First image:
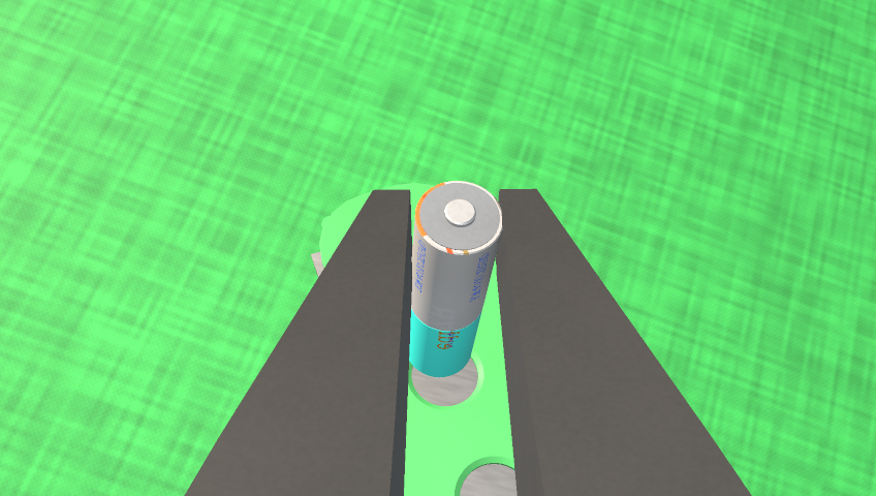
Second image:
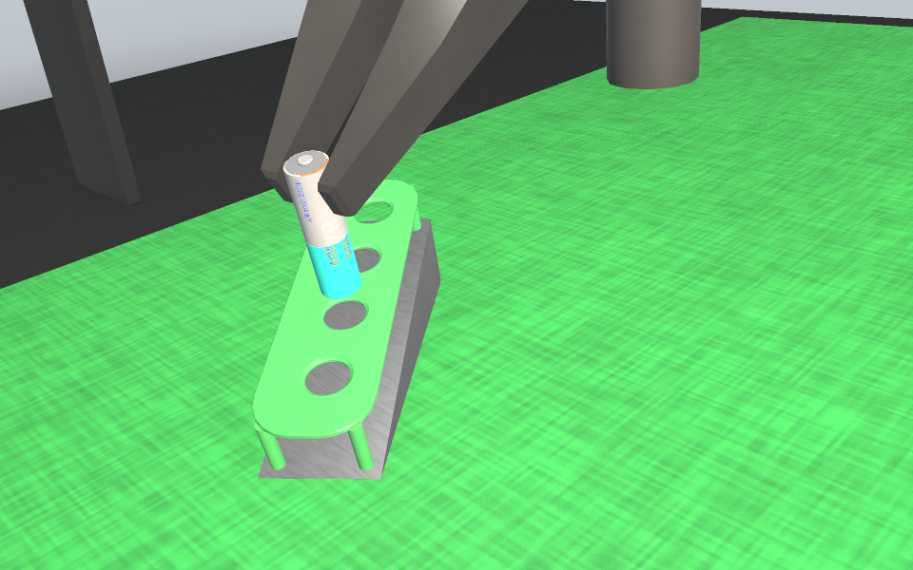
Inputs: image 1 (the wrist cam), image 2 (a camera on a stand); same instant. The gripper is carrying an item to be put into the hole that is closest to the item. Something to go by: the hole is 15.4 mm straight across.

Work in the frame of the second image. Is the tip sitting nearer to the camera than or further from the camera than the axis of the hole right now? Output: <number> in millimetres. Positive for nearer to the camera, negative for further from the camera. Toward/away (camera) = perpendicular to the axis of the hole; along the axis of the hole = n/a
1.6
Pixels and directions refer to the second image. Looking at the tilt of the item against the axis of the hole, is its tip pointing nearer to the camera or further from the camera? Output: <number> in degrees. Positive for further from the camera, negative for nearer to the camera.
-1.4
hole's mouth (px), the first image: x=445, y=373
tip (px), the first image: x=438, y=346
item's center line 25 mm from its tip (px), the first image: x=447, y=290
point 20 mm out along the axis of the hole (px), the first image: x=450, y=333
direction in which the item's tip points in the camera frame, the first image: [-0.07, 0.53, 0.85]
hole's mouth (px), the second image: x=344, y=312
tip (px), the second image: x=341, y=286
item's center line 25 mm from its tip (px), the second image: x=324, y=227
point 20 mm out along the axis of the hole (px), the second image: x=332, y=269
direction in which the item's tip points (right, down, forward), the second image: [0.13, 0.76, 0.64]
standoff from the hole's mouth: 13.4 mm
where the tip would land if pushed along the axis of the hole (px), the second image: x=349, y=314
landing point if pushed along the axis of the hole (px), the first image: x=435, y=372
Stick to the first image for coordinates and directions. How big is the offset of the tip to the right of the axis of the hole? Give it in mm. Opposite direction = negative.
-2.2
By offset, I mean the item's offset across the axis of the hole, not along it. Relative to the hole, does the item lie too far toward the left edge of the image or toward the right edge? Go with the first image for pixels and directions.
It lies too far toward the left edge.
